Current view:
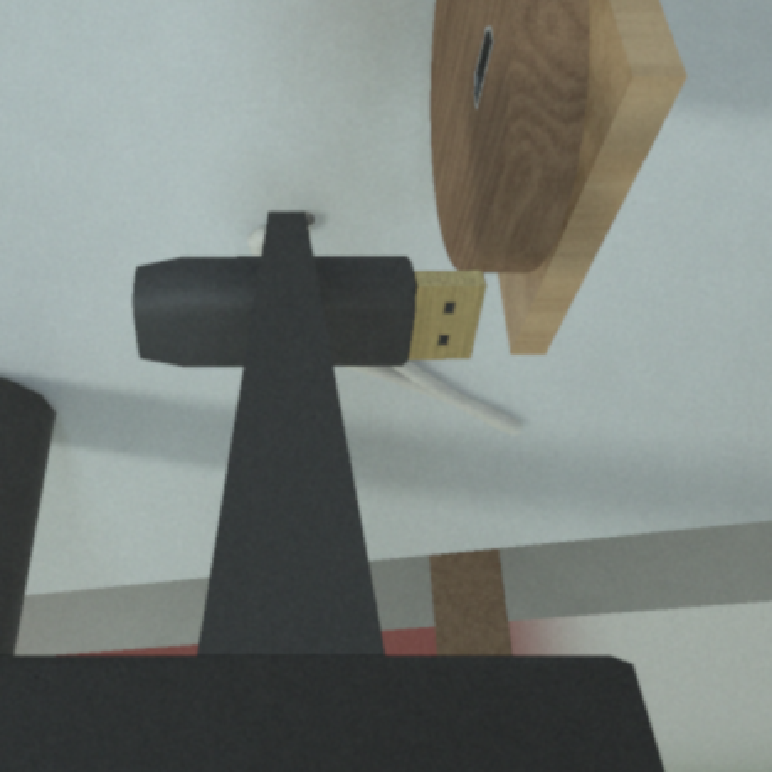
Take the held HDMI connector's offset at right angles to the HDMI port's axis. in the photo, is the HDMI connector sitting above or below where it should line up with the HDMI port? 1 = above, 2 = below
2
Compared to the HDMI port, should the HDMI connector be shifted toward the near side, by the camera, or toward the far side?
Toward the far side, 28.2 mm.
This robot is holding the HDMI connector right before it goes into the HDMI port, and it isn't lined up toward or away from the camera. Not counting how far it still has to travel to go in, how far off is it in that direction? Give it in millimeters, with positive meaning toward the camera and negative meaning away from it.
+28.2 mm
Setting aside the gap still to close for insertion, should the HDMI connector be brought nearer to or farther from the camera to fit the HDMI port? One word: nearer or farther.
farther
